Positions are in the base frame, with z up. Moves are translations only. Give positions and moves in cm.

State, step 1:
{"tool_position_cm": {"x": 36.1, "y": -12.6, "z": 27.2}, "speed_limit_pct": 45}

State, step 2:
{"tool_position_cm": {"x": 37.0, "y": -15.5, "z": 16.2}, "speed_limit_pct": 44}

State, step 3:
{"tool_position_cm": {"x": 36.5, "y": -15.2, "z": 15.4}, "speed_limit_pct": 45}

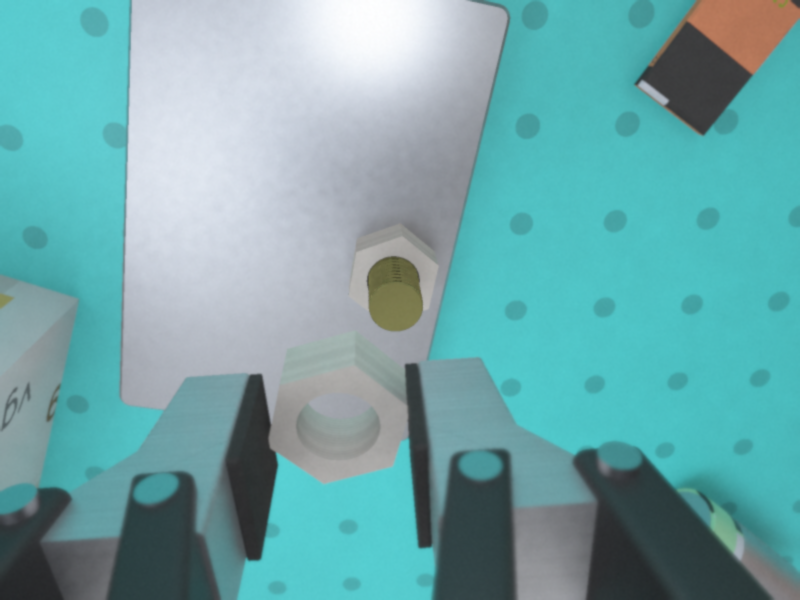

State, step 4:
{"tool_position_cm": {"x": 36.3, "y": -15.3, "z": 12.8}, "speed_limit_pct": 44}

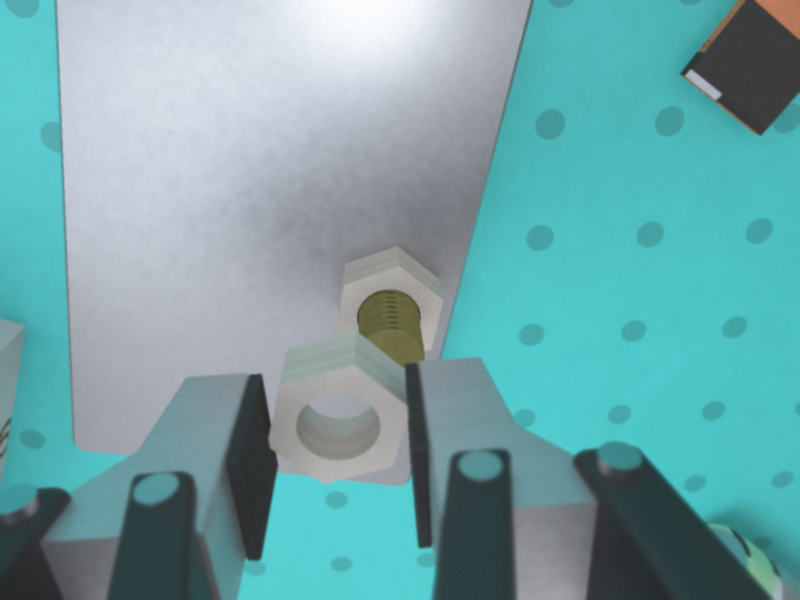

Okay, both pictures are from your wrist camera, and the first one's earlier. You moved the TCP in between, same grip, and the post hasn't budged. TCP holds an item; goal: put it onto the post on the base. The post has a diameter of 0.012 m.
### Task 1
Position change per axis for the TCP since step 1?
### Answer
{"x": 0.2, "y": -2.7, "z": -14.4}

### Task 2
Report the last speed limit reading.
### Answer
44%

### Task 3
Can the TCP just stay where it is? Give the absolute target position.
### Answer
{"x": 36.3, "y": -15.3, "z": 12.8}
